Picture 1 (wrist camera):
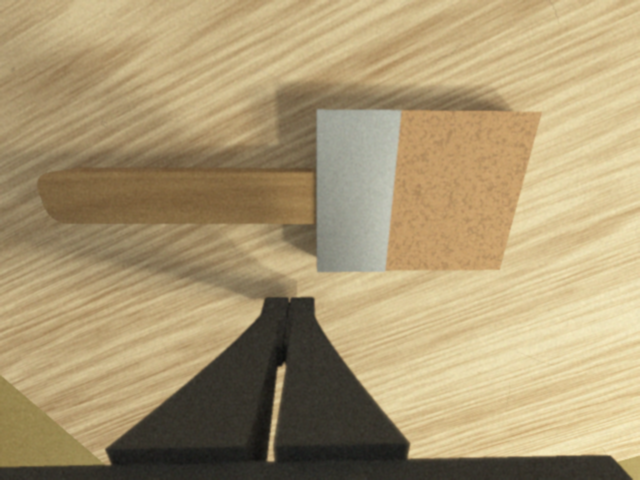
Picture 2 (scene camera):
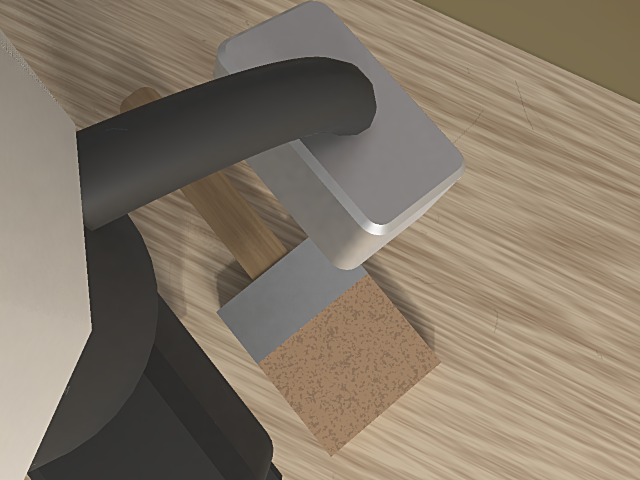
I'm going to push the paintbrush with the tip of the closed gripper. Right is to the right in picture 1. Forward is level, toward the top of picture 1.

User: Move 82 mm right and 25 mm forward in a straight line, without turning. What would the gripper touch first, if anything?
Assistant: The paintbrush
